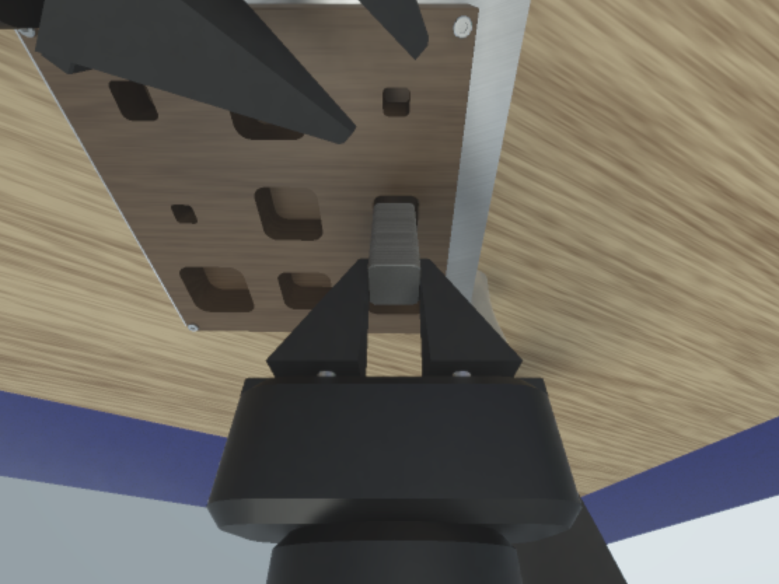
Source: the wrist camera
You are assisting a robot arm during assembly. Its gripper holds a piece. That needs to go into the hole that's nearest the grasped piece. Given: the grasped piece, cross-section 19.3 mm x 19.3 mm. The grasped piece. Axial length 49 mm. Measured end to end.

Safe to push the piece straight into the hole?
No. Tilt the piece's back end 2° away from the viewer, pivoting on its leading end. Shift the piece 3.9 mm away from the viewer. Then push it straight in.

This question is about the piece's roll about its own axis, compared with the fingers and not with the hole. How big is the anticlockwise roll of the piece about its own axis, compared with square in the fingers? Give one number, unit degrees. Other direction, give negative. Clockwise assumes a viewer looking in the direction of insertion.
0
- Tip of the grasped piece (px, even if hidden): [394, 220]
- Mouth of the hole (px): [396, 216]
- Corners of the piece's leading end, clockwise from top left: [374, 203], [414, 203], [412, 236], [375, 236]
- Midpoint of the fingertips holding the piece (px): [394, 262]
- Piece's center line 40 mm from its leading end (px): [394, 271]
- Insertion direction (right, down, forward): [0.02, -0.64, 0.77]
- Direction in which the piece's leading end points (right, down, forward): [0.00, -0.60, 0.80]
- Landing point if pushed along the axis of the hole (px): [394, 209]
